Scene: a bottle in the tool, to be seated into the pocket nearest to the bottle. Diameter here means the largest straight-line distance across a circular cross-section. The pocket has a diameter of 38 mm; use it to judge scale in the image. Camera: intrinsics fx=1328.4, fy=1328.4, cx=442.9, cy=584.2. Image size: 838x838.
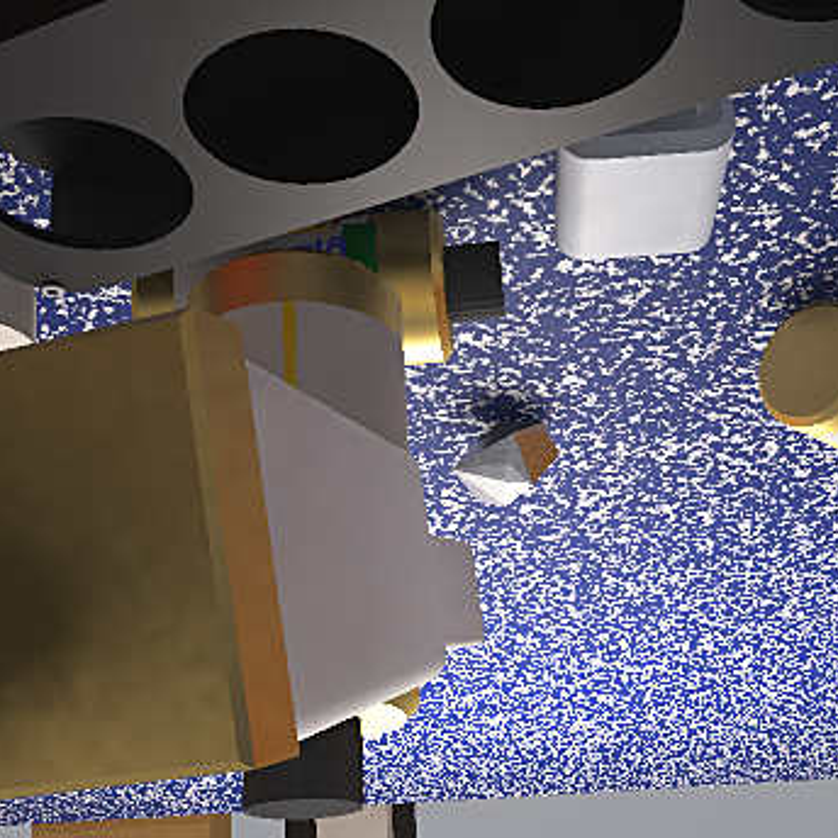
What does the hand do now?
It's lined up and straight, so guide it straight in.
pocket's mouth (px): (302, 113)
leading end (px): (294, 300)
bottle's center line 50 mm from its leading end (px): (300, 610)
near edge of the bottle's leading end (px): (293, 248)
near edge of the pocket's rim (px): (301, 28)
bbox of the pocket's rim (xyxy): [183, 28, 419, 184]
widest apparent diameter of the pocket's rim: 236 px
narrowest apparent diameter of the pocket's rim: 155 px
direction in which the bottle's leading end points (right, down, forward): [-0.05, -0.95, 0.32]
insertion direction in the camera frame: [-0.05, -0.94, 0.32]
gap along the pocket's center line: 34.2 mm
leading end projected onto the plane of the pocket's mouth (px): (291, 116)
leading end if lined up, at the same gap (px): (305, 298)
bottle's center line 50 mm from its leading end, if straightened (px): (299, 610)
